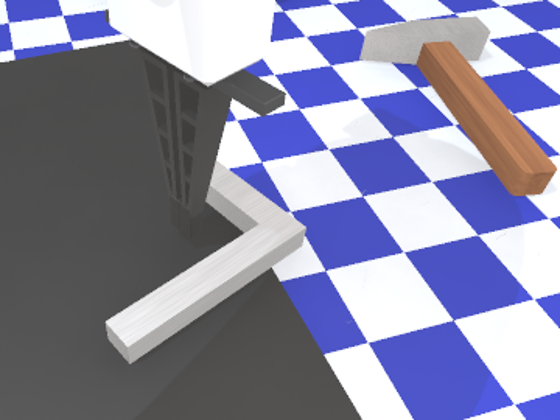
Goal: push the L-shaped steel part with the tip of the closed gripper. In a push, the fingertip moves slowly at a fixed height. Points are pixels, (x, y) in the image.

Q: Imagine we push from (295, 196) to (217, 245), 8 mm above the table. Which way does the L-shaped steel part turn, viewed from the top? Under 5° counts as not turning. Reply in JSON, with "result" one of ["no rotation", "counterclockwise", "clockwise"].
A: {"result": "no rotation"}
